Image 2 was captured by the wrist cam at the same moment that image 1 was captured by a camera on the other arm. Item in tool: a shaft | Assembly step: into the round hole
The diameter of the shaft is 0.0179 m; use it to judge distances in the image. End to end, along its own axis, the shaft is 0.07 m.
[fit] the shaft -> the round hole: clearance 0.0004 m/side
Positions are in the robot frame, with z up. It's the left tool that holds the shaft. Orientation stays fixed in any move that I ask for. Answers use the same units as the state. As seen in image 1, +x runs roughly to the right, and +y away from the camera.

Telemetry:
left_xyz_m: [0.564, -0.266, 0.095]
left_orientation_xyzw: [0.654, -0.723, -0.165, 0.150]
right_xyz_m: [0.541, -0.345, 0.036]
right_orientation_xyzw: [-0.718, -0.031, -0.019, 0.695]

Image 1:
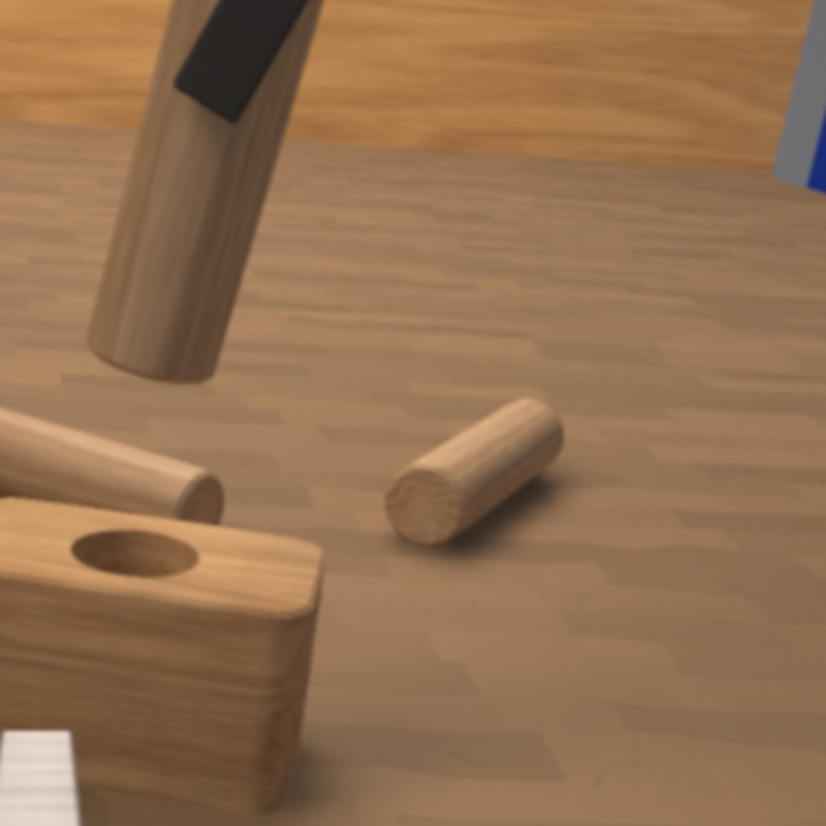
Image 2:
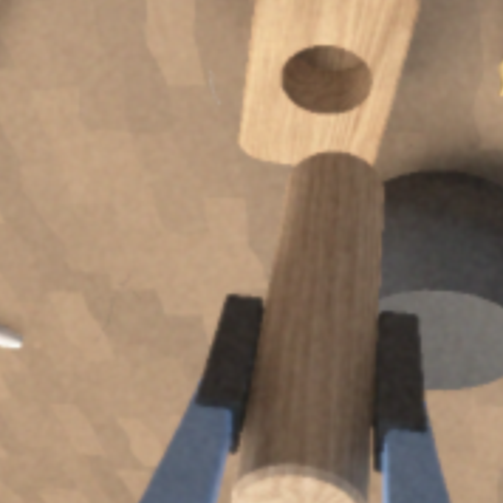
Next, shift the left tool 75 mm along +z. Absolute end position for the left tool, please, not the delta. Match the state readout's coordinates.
[0.564, -0.266, 0.170]
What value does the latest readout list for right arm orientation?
[-0.718, -0.031, -0.019, 0.695]
